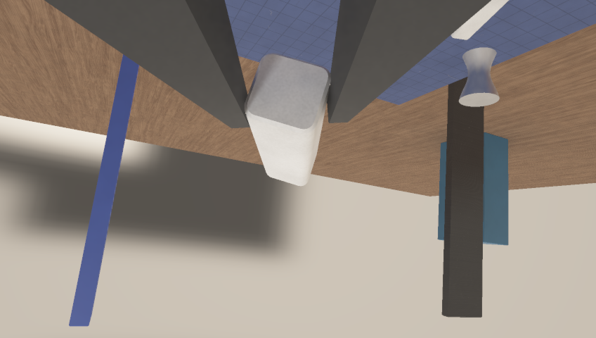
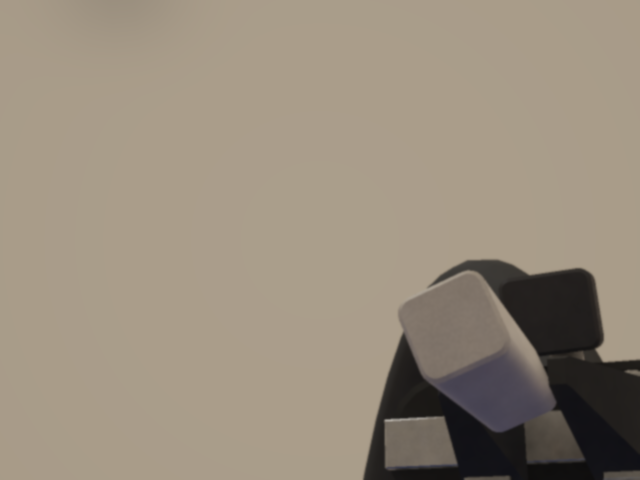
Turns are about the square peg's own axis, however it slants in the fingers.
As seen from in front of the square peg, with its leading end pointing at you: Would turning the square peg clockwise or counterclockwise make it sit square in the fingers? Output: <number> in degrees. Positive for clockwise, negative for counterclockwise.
21

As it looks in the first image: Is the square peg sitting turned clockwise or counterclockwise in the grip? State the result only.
Clockwise

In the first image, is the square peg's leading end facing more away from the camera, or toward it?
Away
